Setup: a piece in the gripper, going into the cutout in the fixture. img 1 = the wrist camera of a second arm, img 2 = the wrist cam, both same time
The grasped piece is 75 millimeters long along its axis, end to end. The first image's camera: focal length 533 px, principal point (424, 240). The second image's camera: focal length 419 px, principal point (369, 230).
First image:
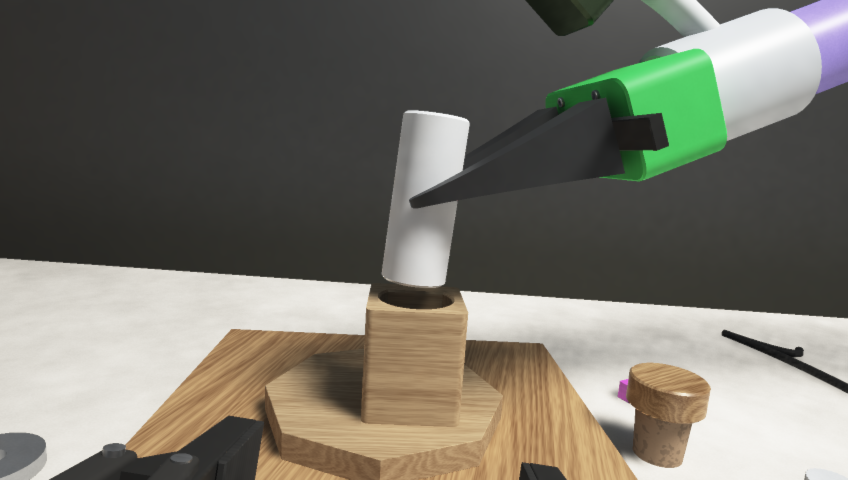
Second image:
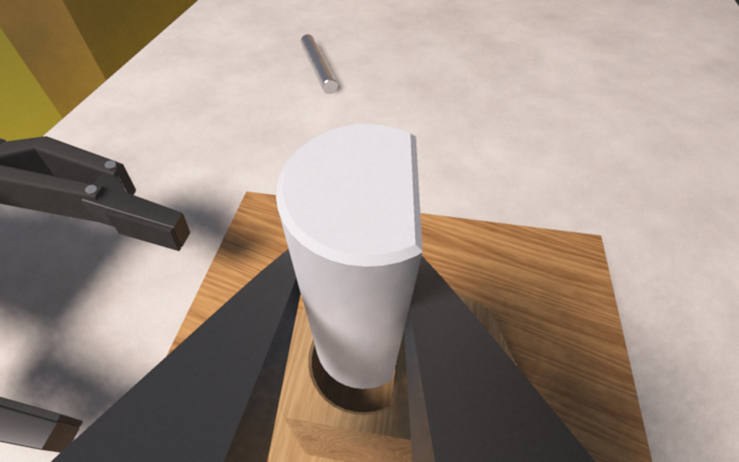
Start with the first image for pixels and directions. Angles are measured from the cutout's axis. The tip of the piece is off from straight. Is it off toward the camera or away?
toward

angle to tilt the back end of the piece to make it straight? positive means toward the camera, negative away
+2°

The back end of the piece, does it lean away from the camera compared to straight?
Yes

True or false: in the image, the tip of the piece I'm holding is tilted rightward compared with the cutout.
False

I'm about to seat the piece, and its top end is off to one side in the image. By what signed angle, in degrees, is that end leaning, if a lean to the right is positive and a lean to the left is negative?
5°

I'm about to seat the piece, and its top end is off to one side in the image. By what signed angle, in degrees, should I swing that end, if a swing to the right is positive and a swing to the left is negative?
-5°

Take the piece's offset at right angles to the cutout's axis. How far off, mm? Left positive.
2.0 mm

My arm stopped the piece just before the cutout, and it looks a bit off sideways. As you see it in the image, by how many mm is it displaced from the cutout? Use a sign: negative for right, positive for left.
+2.0 mm
